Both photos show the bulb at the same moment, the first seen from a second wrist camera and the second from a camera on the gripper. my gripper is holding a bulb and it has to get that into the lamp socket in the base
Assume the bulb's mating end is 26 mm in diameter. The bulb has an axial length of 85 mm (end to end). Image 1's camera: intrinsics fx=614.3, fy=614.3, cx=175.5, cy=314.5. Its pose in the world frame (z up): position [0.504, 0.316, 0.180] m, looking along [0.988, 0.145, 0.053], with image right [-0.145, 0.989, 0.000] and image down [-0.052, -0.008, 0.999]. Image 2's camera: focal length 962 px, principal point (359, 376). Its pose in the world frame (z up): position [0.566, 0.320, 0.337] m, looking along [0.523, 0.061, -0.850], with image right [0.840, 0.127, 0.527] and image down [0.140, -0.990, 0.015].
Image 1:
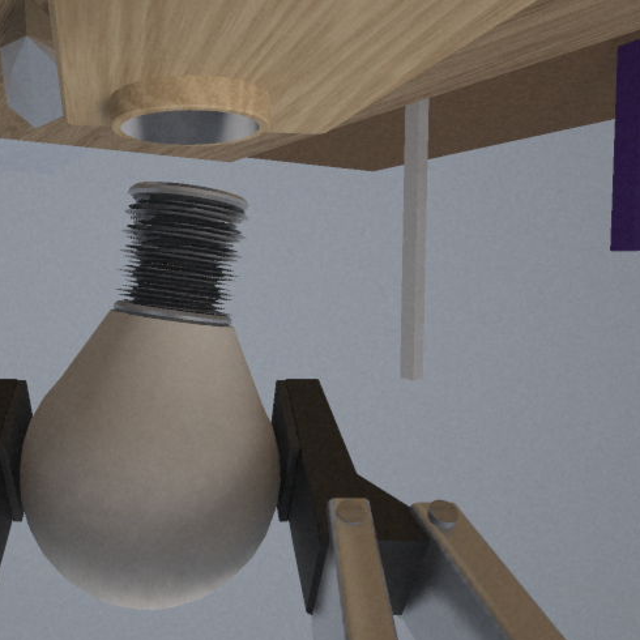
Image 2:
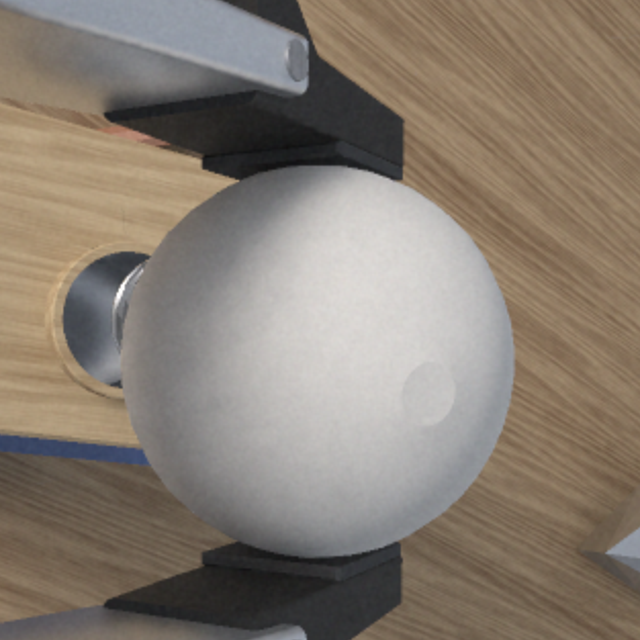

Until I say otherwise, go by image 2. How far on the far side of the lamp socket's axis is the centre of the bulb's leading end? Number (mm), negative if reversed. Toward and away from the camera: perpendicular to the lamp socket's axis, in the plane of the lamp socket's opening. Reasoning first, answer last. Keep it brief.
Image 2: leading end at (174, 318), lamp socket at (132, 320)
Image 1: leading end at (189, 194), lamp socket at (189, 129)
Let g be the gap along the axis, d the offset away from image 2's camera, and s the offset downward in image 2
s ≈ 0.5 mm
In image 2 it looks 7.8 mm out along the axis: 0.32 g + 0.95 d = 7.8
In image 1 it looks 12.9 mm out along the axis: 0.97 g + 0.24 d + 0.02 s = 12.9
Solving: g = 12.3 mm, d = 4.1 mm
So: 4.1
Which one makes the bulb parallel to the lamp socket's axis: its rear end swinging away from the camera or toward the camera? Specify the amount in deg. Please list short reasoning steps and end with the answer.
Leading end at (174, 318)
50 mm back along its center line: (292, 354)
If it were straight, that would be at (297, 306)
The difference has a component of 7.9 px toward the camera
At about 6.0 px/mm, that's 7.9 / 6.0 = 1.3 mm
Its rear end leans asin(1.3 / 50) = 1° that way, so its leading end points away from the camera
So: 1° away
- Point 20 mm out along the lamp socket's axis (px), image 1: (189, 229)
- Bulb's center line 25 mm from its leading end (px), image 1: (172, 313)
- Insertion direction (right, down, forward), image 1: [0.00, -1.00, -0.05]
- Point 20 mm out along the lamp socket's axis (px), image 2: (168, 316)
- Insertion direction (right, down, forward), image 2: [-0.53, -0.02, 0.85]
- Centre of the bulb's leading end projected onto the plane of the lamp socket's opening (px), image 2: (152, 321)
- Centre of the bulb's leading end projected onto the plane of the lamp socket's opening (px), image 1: (189, 134)
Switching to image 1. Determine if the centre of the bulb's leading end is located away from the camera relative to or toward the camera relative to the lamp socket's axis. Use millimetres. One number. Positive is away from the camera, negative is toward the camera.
4.1
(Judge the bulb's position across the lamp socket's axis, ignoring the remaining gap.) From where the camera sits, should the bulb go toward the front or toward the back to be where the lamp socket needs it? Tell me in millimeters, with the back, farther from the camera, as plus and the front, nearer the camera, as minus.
-4.1 mm
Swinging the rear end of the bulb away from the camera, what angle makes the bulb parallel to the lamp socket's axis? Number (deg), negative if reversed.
1
